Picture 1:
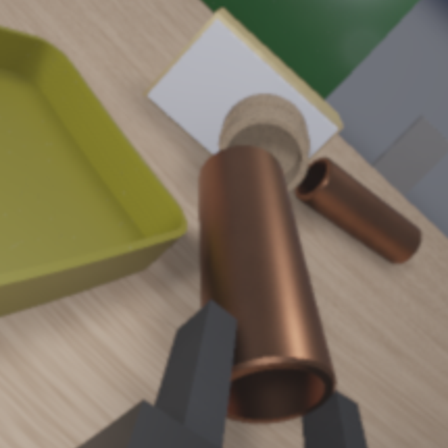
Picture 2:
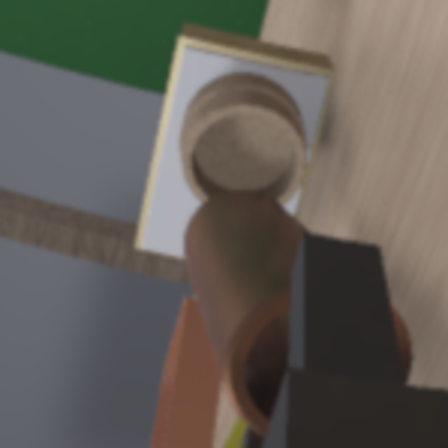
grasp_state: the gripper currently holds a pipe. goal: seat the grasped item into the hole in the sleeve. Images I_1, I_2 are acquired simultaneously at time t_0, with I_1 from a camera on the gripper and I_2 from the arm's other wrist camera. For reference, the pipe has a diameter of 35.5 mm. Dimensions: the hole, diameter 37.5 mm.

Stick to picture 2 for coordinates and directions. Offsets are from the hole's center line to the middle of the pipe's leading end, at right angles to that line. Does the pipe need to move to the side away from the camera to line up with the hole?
No

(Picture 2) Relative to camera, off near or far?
Far

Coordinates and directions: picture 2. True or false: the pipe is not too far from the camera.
False

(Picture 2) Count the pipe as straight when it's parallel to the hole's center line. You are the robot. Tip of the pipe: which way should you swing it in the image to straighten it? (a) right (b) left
a

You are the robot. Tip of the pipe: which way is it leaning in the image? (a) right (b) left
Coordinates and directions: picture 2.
b

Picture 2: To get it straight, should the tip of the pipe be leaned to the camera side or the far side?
Lean it 13° to the camera side.

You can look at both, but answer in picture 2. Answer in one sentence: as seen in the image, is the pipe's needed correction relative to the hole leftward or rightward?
Its needed correction is rightward.
